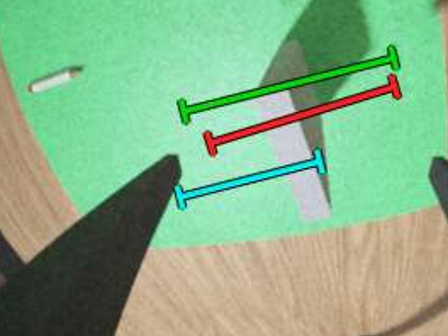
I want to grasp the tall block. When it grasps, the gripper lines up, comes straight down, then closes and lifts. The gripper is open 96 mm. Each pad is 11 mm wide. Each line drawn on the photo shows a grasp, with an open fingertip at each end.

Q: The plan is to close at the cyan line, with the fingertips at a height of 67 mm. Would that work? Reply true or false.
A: false
